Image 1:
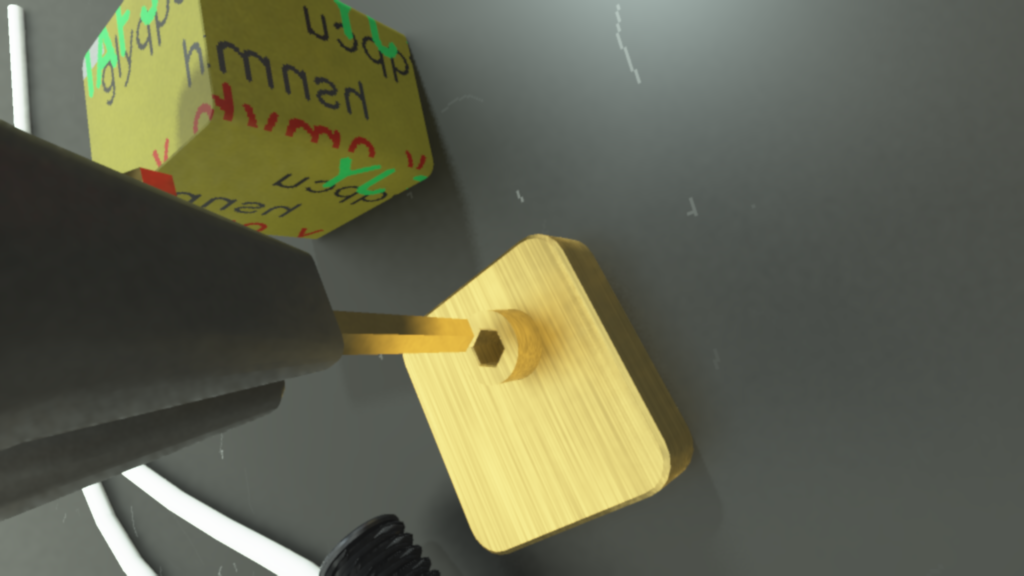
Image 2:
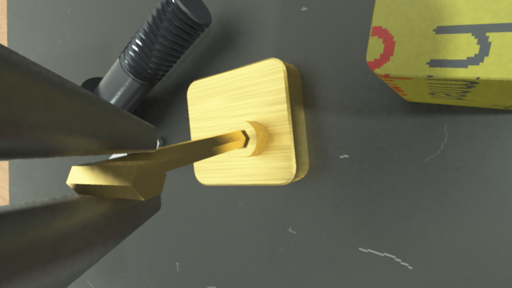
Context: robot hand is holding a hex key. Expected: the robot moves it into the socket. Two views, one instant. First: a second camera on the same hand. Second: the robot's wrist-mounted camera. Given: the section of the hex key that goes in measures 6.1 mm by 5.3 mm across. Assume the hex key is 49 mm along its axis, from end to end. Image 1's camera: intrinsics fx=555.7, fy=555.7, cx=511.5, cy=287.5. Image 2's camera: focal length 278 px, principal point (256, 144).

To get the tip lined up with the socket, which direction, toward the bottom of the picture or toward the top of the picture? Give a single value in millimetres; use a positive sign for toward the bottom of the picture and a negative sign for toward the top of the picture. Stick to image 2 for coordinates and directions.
0.2
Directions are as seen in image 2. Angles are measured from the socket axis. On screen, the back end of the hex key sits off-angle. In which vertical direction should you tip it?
Up
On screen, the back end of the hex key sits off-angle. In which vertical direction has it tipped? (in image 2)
Down
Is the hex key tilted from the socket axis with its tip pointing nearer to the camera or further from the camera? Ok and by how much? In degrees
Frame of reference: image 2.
further, 1°
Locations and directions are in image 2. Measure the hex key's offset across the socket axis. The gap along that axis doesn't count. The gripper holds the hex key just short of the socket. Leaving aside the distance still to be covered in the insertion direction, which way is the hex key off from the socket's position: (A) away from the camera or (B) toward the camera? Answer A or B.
B
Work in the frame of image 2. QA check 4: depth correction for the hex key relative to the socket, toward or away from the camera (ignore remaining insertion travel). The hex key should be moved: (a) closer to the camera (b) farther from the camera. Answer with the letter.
b
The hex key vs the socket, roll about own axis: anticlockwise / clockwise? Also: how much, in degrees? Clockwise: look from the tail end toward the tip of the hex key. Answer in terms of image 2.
clockwise, 2°
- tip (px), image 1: (460, 335)
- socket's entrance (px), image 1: (487, 347)
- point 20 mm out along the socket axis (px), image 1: (399, 359)
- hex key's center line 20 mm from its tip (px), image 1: (372, 333)
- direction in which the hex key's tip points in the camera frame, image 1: [0.49, 0.09, 0.87]
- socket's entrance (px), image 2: (241, 139)
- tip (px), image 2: (238, 138)
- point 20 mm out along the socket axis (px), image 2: (198, 141)
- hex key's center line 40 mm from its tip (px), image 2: (121, 170)
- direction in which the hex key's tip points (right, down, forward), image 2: [0.52, -0.17, 0.84]
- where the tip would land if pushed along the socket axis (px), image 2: (247, 138)
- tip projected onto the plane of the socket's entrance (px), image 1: (480, 333)
